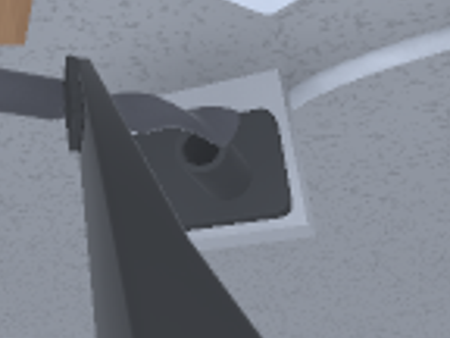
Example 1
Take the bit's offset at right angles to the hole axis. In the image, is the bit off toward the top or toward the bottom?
Bottom

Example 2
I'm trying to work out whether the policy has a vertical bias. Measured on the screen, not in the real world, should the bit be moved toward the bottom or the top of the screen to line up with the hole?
Top

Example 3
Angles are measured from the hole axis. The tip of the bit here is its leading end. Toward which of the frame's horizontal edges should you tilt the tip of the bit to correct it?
Toward the bottom edge

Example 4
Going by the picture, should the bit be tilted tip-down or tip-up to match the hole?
tip-down

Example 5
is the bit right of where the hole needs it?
yes

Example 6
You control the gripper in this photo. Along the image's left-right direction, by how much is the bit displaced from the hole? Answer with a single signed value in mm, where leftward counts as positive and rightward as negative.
-14.6 mm

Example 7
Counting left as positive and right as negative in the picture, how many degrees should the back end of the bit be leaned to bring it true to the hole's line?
-34°
